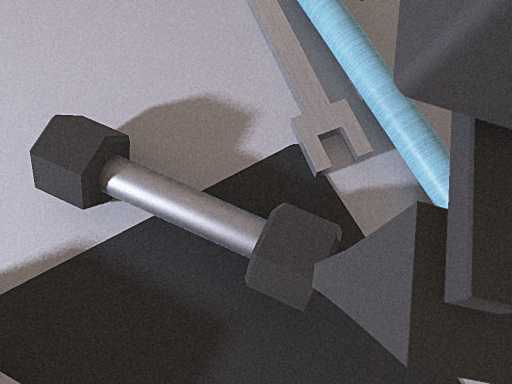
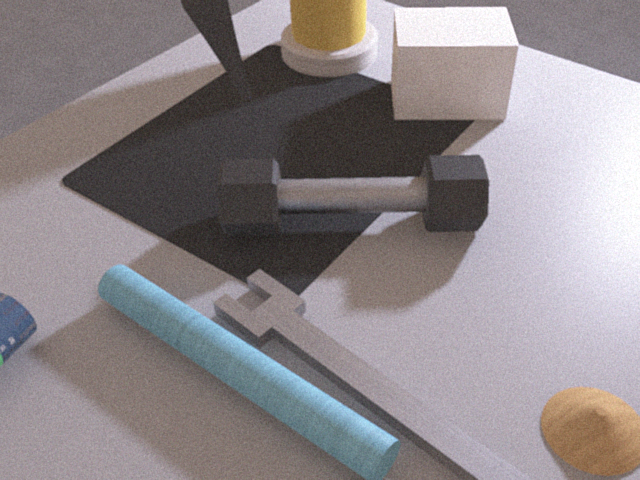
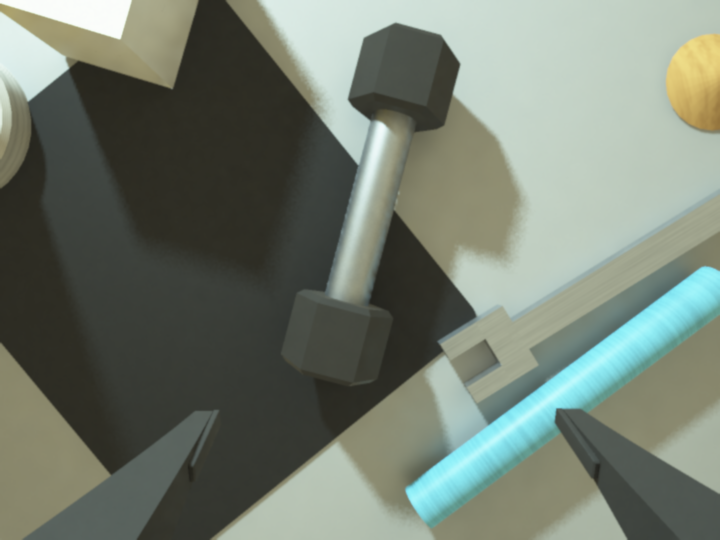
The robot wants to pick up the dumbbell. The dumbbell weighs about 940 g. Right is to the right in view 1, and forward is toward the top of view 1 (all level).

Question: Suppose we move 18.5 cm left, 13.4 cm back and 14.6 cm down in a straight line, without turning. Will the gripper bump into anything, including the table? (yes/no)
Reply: yes
